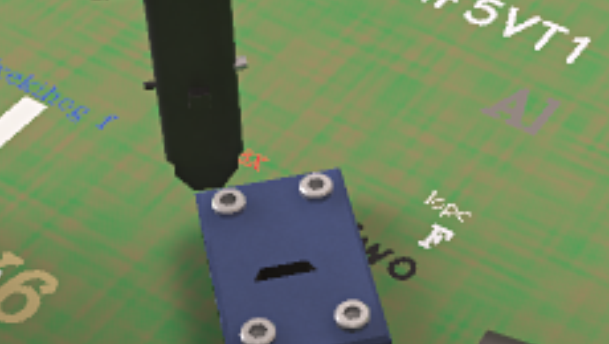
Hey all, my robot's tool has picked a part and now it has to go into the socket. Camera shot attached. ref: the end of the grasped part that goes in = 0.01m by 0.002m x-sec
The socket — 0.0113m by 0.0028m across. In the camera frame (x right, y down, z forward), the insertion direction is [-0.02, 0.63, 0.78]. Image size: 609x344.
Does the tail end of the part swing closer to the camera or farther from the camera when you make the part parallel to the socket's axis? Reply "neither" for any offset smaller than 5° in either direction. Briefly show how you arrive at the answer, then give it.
If it were straight, the part would be seen about 43° from end-on
It's seen about 42° from end-on
Its tail end leans 43 - 42 = 1° closer to the camera, so its tip points farther from the camera
=> neither

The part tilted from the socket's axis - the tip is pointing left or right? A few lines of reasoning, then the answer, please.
Tip at (208, 187)
30 mm back along its center line: (193, 49)
If it were straight, that would be at (185, 46)
The difference has a component of 7.2 px right
At about 7.0 px/mm, that's 7.2 / 7.0 = 1.0 mm
Its tail end leans asin(1.0 / 30) = 2° that way, so its tip points left
=> Left

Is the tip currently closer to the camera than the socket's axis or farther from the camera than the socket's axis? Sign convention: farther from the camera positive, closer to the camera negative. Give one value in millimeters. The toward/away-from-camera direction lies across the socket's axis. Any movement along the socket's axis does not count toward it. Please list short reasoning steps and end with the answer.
Tip at (208, 187), socket at (284, 270)
Gap along the axis ≈ 19.8 mm
Pushed straight in, it lands at (221, 265)
Its miss has a component of 13.5 px farther from the camera
Scale that way ≈ 4.44 px/mm
Offset = 13.5 / 4.44 = 3.0 mm
=> 3.0
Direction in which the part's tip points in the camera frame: [-0.06, 0.61, 0.79]
